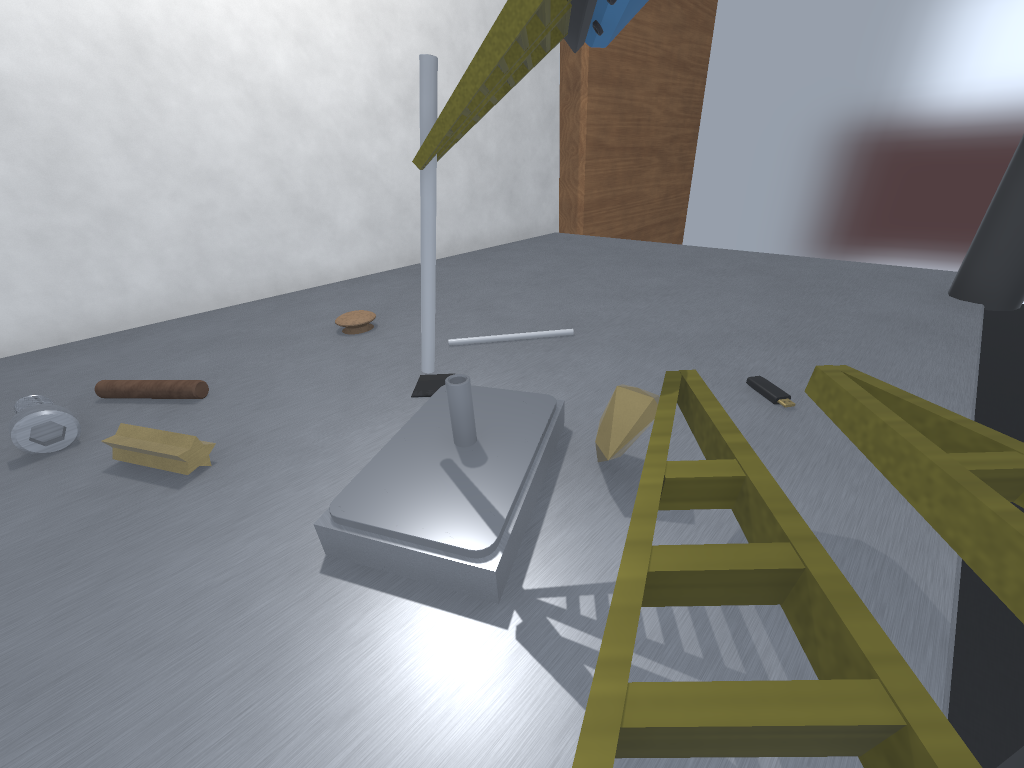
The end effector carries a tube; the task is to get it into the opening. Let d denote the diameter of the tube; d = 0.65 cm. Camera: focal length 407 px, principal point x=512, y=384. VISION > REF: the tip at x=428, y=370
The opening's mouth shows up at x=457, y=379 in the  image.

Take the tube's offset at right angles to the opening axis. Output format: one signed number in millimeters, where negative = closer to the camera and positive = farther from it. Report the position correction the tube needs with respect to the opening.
-4
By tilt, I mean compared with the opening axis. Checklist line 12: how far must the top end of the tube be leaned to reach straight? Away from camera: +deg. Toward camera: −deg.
2°
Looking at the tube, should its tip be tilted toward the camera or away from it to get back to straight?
toward
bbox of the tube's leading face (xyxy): [421, 367, 434, 373]
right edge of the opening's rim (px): x=465, y=378
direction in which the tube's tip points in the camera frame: [-0.10, 0.87, 0.48]
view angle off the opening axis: 63°
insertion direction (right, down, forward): [0.05, 0.87, 0.48]
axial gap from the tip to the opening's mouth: 5 mm
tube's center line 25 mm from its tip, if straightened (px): x=420, y=323
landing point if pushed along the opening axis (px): x=429, y=379
